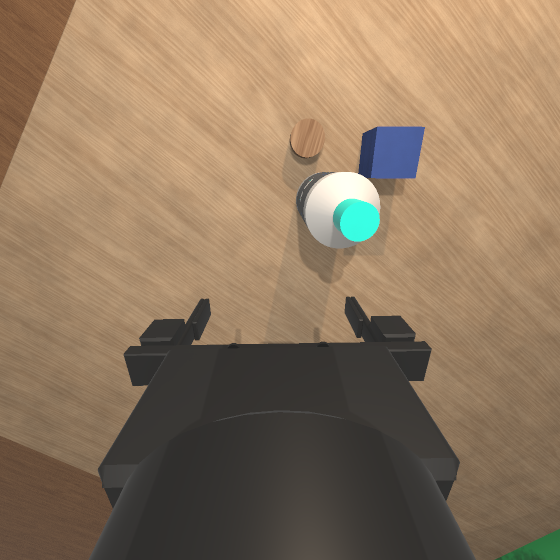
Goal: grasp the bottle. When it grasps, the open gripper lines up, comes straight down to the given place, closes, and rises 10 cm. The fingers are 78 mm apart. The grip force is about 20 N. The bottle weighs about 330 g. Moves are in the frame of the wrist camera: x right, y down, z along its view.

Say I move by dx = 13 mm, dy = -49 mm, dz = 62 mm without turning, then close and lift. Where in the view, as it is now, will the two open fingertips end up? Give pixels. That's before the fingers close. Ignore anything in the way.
(246, 239) and (341, 238)

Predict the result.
A finger hits the bottle on the way in.

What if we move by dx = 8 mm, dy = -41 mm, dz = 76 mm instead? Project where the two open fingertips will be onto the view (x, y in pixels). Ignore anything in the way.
(242, 250) and (332, 249)

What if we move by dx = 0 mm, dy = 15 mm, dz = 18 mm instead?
(217, 327) and (337, 325)

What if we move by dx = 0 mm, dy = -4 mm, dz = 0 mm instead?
(210, 299) and (344, 297)

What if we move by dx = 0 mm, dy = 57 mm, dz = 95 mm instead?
(237, 356) and (319, 355)

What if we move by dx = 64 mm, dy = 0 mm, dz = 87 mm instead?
(305, 296) and (390, 295)

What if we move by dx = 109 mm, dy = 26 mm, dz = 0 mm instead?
(399, 351) and (532, 348)

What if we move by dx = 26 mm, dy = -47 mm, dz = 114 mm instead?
(265, 248) and (342, 247)
